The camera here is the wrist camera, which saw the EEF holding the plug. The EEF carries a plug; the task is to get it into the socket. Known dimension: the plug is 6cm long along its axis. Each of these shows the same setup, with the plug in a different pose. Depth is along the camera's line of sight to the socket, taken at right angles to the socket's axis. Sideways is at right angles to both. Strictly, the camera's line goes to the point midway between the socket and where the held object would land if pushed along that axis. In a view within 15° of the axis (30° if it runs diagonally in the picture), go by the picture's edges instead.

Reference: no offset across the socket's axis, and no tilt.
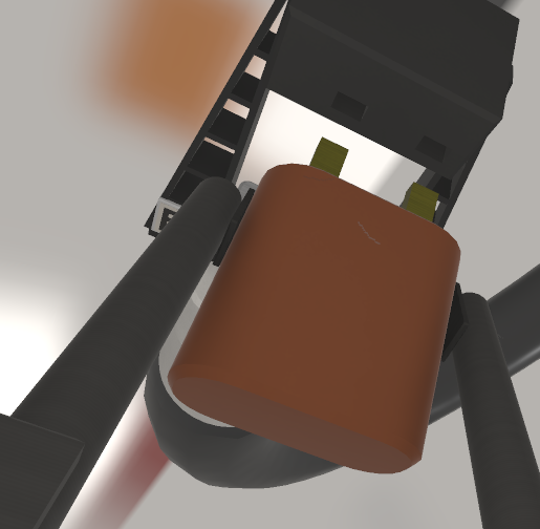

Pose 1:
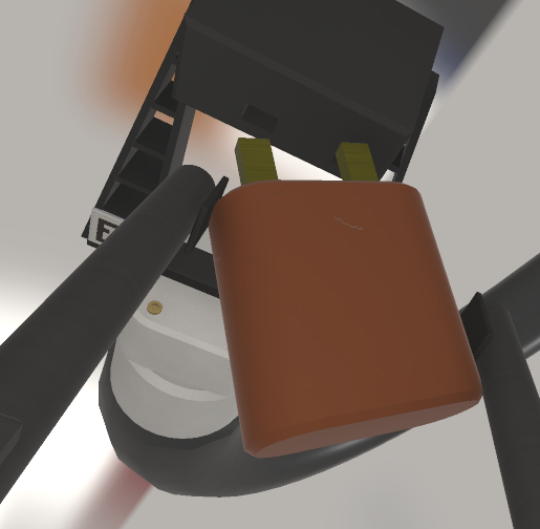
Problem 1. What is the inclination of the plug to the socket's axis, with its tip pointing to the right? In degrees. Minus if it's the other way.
-30

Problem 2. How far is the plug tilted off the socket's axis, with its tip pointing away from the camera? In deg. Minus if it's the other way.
-1

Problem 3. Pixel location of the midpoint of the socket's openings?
(305, 140)

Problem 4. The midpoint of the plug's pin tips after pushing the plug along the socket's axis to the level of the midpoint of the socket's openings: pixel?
(313, 122)

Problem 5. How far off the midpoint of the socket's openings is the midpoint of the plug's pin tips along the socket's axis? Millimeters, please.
7.0 mm

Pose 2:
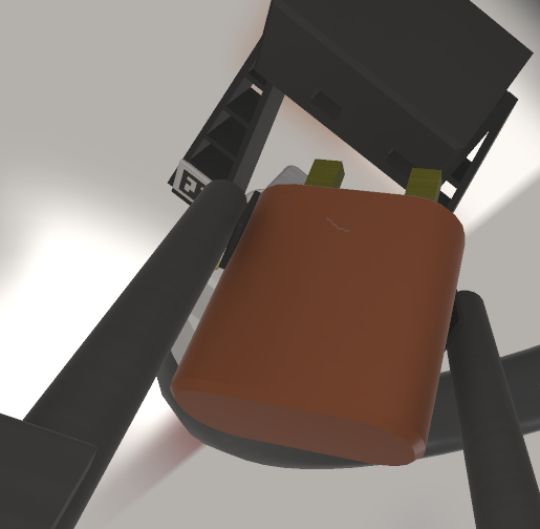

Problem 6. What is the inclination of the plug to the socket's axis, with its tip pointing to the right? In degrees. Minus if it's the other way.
-15

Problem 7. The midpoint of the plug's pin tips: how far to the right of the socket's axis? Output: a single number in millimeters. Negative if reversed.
+7.5

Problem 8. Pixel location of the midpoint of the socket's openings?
(363, 134)

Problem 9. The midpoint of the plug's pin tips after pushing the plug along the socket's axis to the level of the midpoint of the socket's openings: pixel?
(395, 148)

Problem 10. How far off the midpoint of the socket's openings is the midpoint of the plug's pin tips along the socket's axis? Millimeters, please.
7.7 mm

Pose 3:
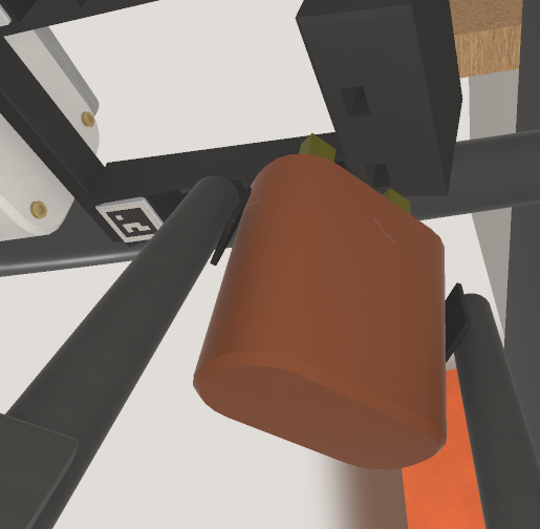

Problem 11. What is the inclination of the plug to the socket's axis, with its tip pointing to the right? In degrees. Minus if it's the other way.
-6

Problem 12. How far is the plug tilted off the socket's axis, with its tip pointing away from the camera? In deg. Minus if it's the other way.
+5

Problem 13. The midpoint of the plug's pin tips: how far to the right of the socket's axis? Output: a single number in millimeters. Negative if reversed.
0.0

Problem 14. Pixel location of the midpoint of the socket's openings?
(367, 141)

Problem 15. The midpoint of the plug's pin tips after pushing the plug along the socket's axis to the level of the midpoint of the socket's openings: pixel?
(367, 143)

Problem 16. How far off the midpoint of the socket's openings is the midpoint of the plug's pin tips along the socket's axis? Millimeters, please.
9.9 mm

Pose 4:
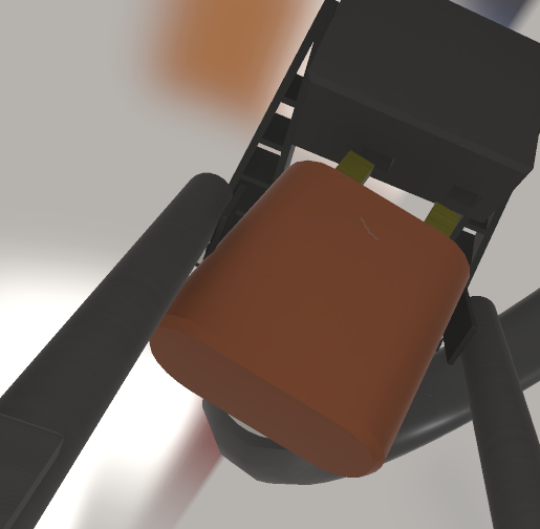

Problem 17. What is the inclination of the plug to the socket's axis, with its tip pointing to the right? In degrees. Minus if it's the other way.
+11

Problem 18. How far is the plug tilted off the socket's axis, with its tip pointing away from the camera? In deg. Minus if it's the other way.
+10

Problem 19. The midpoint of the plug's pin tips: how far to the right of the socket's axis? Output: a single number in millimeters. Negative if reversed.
-3.2

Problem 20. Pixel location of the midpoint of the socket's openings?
(420, 178)

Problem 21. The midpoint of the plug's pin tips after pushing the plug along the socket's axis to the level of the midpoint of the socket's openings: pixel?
(407, 172)

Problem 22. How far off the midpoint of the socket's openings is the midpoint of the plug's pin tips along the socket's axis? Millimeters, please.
4.4 mm

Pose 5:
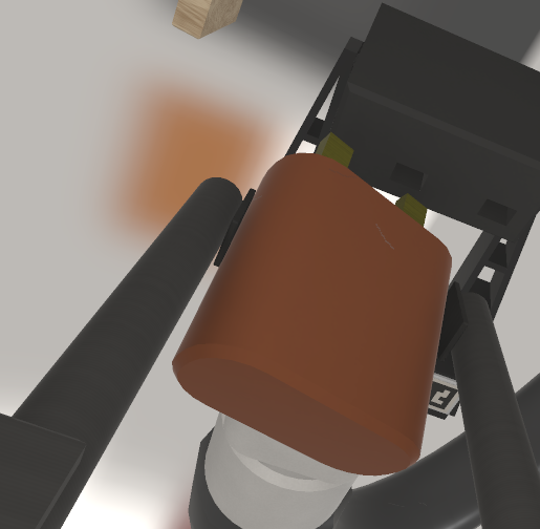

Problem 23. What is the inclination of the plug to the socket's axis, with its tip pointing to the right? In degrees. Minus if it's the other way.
+1

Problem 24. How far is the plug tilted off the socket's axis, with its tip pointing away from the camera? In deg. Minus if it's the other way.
-4

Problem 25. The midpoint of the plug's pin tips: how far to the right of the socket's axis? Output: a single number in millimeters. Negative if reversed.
-17.9

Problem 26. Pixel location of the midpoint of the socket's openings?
(453, 195)

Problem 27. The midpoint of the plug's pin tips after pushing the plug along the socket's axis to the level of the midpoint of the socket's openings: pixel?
(378, 168)

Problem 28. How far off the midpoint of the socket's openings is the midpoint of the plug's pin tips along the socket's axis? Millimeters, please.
2.4 mm

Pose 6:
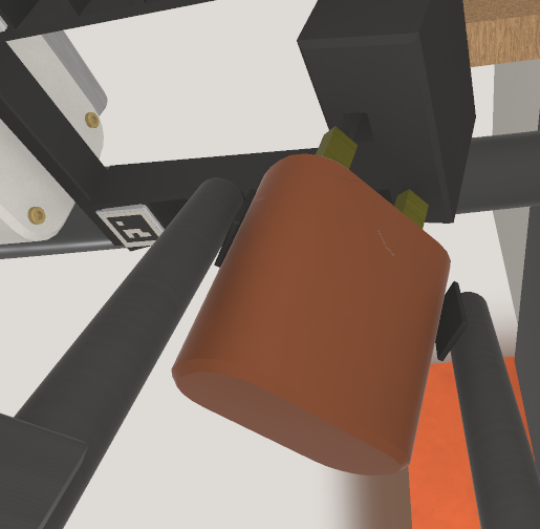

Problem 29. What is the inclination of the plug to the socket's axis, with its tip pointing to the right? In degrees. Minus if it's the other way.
0

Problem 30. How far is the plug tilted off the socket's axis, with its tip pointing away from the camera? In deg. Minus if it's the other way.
0

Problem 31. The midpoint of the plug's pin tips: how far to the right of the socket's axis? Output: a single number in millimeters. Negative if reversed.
+1.8

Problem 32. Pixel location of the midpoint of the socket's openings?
(371, 166)

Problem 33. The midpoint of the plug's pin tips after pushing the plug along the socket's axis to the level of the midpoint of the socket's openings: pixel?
(379, 166)

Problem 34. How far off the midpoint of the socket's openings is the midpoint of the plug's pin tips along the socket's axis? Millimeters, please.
1.0 mm

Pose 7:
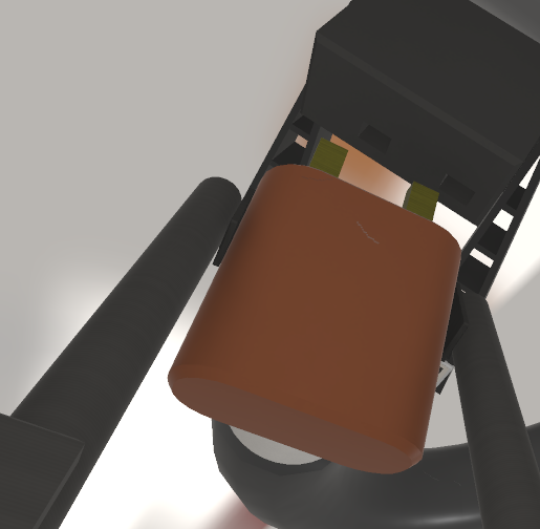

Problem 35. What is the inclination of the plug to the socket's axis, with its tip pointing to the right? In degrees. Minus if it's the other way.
-16

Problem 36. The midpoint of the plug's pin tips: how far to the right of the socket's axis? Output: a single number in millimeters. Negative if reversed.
-5.4

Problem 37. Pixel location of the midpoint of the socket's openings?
(415, 163)

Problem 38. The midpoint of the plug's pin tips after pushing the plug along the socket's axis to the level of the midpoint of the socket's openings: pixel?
(393, 152)

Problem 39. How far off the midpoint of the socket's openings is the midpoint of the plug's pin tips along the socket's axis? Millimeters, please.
6.8 mm
